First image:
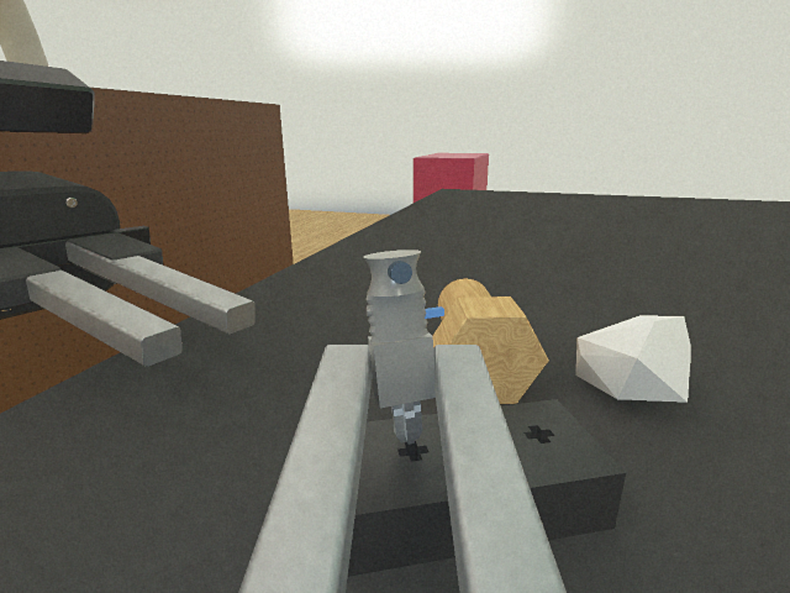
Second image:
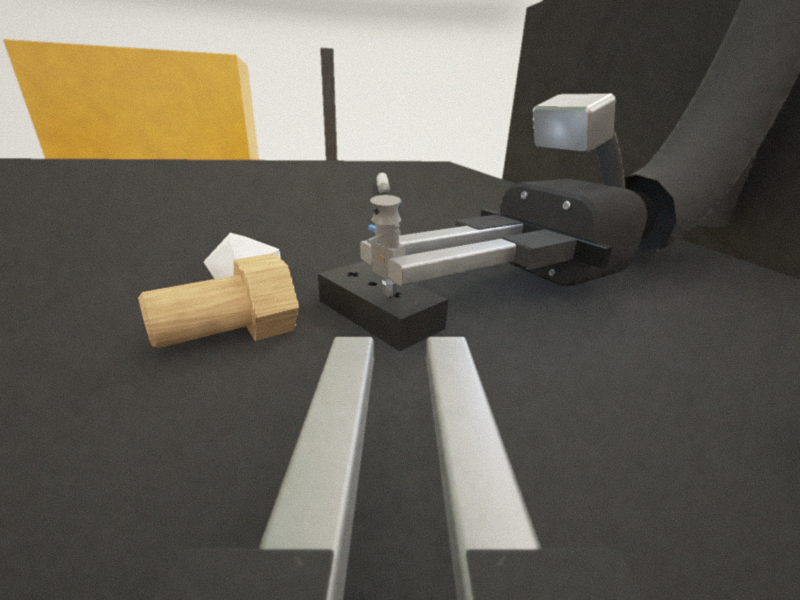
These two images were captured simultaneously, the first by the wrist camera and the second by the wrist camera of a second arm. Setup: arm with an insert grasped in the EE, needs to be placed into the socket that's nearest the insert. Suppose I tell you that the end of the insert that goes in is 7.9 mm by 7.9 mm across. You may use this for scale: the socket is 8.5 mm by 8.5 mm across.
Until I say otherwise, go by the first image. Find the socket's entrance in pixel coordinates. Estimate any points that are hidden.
(413, 450)

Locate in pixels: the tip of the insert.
(409, 439)

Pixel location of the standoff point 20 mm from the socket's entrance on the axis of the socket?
(413, 389)

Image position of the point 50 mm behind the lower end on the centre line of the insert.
(393, 269)

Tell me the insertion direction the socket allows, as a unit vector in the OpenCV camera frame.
[0.00, 0.94, 0.35]

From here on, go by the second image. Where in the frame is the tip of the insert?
(389, 294)

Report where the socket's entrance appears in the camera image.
(394, 294)

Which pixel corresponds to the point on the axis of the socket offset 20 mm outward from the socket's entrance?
(395, 261)

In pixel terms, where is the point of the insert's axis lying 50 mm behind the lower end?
(385, 208)

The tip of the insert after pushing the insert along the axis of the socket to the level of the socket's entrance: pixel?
(389, 296)

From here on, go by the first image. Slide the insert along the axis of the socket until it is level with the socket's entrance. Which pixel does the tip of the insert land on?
(409, 443)

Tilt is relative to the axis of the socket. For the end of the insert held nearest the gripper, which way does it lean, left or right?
left

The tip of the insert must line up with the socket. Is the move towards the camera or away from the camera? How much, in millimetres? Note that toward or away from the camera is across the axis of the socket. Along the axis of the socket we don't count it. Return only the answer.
towards, 3.4 mm

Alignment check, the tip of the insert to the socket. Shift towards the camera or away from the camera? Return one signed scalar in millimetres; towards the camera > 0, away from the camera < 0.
3.4

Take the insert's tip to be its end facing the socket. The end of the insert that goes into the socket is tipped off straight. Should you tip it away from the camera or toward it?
away

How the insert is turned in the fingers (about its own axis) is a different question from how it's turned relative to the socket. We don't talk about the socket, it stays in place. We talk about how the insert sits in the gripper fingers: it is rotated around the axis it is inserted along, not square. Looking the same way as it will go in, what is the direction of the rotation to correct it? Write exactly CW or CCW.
CW

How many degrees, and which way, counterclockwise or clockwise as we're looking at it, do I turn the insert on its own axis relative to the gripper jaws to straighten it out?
14 degrees clockwise

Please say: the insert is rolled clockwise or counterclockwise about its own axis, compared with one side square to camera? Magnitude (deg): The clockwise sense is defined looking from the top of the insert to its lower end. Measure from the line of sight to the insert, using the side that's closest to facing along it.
counterclockwise, 12°

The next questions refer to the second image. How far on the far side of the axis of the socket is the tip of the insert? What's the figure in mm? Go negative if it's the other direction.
-2.8

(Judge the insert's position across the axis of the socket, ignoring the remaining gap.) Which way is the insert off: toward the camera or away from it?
Toward the camera, 2.8 mm.

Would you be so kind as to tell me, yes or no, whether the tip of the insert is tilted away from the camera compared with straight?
Yes

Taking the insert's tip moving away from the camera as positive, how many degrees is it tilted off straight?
8°
